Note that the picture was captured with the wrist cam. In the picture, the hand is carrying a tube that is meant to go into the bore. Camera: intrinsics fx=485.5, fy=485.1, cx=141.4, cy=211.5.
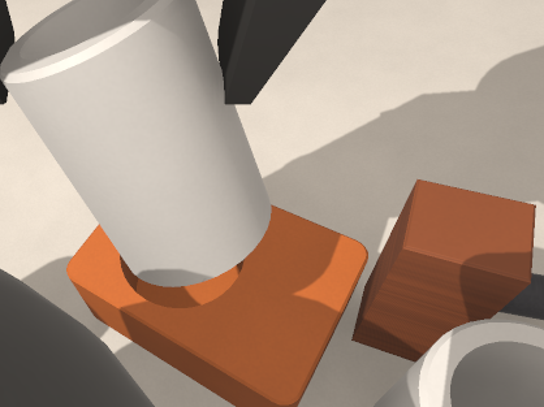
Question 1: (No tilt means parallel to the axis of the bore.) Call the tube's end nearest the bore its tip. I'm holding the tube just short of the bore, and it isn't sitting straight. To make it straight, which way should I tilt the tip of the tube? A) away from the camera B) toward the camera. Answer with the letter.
A

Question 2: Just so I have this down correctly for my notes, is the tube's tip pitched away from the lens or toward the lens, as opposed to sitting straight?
Toward

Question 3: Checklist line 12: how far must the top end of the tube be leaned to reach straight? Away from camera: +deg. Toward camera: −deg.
-17°

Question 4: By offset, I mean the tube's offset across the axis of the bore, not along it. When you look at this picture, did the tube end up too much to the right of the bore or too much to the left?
right

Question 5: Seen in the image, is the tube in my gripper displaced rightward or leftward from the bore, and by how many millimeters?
Rightward, 4.0 mm

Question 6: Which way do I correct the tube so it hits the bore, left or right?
left

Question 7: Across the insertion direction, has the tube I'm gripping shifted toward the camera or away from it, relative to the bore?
It has shifted toward the camera.

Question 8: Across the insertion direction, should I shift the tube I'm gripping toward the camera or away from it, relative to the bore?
I should shift it away from the camera.

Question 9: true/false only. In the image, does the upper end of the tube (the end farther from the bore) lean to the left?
true

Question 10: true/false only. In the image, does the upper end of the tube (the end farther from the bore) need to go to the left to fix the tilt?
false
